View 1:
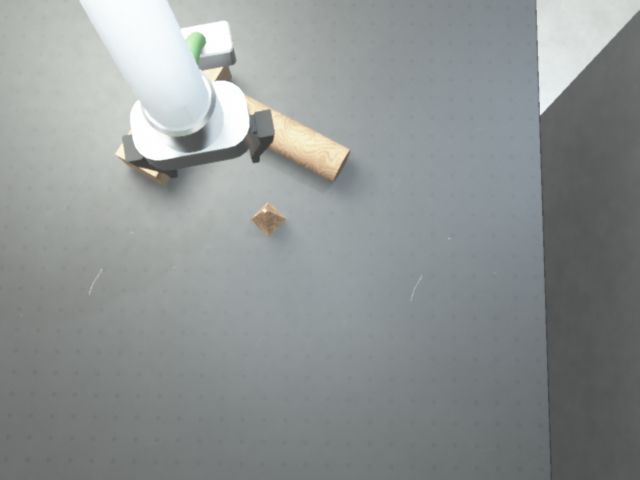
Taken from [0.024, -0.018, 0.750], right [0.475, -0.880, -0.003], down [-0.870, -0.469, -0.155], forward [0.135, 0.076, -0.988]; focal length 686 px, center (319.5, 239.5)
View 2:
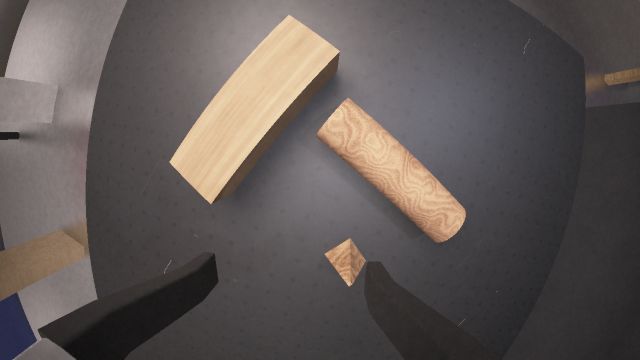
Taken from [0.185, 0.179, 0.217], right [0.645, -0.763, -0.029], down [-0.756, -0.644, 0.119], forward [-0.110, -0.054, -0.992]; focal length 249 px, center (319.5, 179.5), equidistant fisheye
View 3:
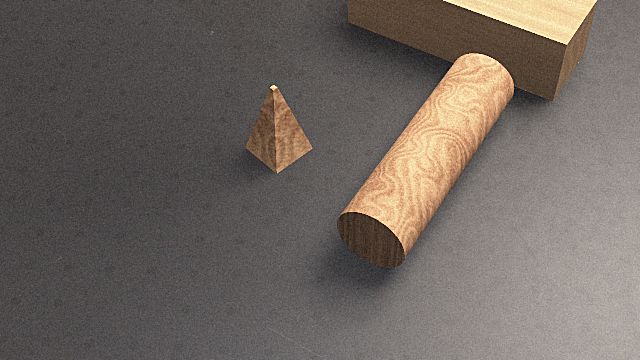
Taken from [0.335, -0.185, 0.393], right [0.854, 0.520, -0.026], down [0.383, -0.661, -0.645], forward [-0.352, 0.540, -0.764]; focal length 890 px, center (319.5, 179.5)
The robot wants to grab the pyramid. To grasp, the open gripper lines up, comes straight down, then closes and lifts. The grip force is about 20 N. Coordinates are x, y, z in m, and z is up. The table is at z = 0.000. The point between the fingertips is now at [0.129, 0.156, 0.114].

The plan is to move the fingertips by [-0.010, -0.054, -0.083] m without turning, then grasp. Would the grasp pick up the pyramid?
Yes

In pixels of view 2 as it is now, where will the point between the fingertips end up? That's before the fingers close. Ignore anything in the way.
[346, 272]

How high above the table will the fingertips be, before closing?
0.032 m
